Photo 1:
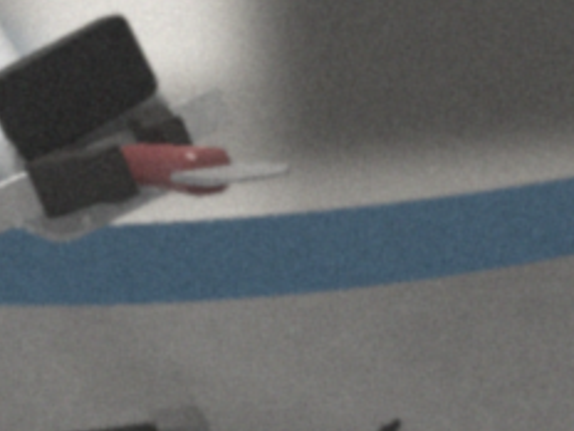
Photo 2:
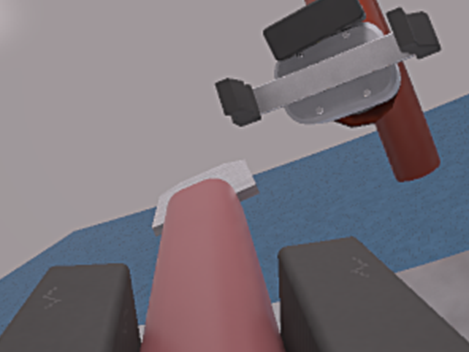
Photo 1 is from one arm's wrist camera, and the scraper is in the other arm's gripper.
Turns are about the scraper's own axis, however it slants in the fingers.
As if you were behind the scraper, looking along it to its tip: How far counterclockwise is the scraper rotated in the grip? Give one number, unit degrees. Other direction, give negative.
18
